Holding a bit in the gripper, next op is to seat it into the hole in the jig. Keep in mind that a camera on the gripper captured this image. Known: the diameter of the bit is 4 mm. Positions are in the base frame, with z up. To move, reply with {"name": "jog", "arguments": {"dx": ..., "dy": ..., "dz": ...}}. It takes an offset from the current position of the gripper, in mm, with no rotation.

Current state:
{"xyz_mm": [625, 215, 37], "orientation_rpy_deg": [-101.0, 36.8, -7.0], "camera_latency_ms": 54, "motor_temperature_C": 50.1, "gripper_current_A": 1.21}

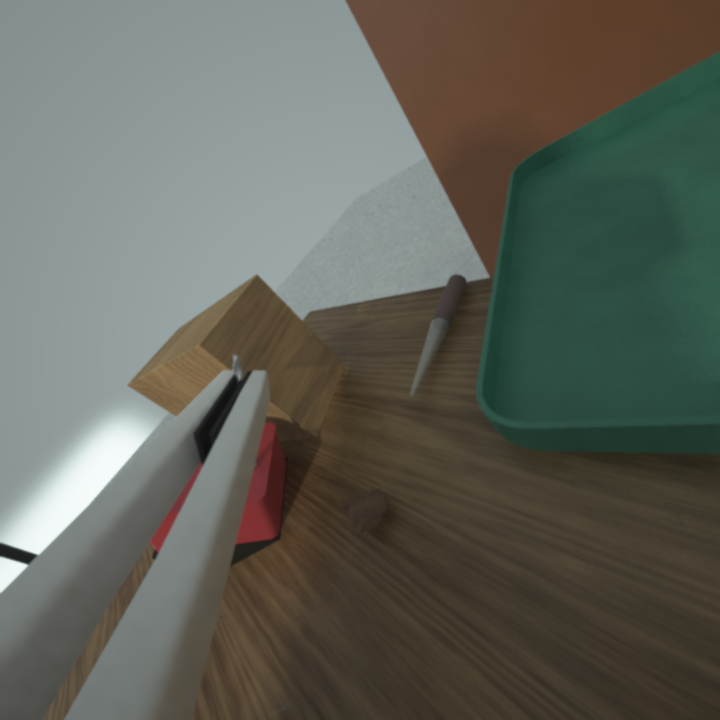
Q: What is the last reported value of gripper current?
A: 1.21 A

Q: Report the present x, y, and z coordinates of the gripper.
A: [625, 215, 37]
